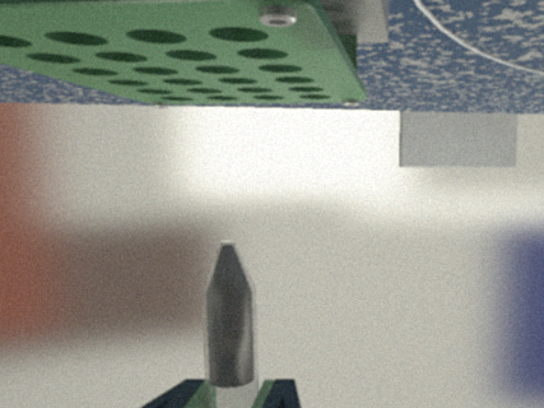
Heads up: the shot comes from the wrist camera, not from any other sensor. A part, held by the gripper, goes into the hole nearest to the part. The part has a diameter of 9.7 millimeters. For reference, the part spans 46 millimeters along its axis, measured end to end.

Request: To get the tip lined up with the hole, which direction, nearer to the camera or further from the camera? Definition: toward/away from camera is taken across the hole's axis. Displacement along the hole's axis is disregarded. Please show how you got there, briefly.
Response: Tip at x=227, y=241, hole at x=239, y=34
Gap along the axis ≈ 36.1 mm
Pushed straight in, it lands at x=220, y=31
Its miss has a component of 2.3 px nearer to the camera
Scale that way ≈ 1.48 px/mm
Offset = 2.3 / 1.48 = 1.6 mm
Final answer: further
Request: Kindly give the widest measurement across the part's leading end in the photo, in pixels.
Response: 14 px
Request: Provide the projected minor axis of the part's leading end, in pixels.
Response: 2 px
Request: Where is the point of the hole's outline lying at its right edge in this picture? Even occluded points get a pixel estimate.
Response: x=268, y=36
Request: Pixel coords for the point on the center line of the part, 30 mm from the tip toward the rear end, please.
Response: x=232, y=399
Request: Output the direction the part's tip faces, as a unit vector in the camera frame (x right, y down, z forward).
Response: [0.00, -0.99, -0.14]
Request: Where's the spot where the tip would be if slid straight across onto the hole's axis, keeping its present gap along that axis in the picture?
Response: x=244, y=239
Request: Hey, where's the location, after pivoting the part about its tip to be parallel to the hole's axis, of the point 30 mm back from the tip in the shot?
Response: x=232, y=399
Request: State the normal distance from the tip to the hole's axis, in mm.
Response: 3.5 mm
